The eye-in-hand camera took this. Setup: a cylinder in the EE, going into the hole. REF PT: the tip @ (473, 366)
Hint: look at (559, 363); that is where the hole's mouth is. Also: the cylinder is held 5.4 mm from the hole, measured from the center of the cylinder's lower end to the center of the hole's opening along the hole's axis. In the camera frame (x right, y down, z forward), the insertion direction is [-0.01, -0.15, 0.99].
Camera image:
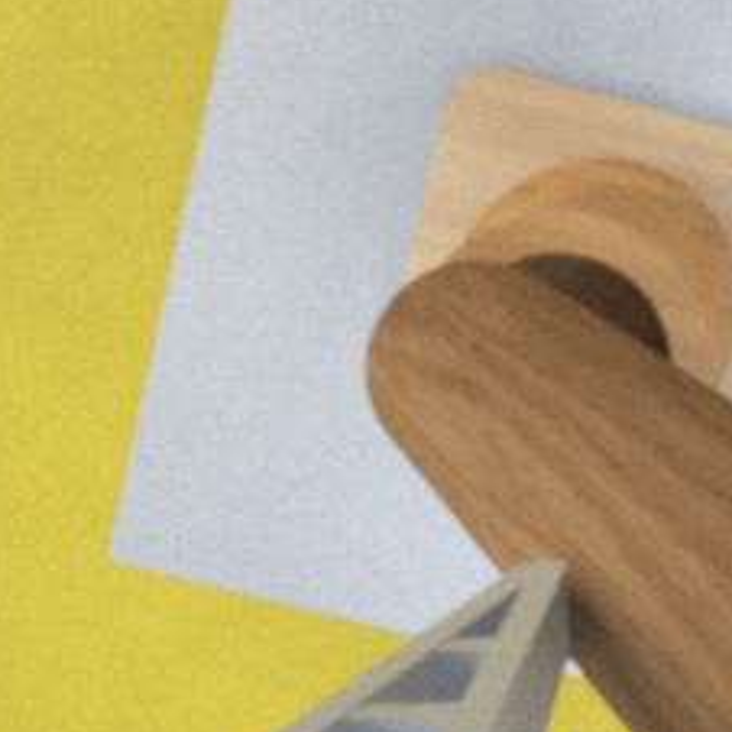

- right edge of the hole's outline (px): (671, 363)
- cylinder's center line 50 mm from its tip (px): (623, 498)
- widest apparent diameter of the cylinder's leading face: 218 px
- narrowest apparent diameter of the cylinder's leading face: 206 px
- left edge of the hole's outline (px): (447, 364)
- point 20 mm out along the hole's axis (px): (535, 401)
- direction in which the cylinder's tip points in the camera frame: [-0.37, -0.18, 0.91]
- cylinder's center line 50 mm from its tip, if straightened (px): (368, 483)
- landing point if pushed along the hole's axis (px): (481, 357)
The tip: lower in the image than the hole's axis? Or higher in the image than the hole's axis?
higher
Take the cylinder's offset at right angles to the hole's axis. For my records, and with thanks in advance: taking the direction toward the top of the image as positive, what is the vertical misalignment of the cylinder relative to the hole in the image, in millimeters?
+1 mm
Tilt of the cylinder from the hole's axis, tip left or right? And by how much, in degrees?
left, 21°
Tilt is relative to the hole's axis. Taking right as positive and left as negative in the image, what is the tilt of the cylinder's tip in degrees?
-21°
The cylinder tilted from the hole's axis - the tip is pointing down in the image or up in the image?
up
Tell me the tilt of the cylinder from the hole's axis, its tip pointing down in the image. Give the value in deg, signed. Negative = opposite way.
-2
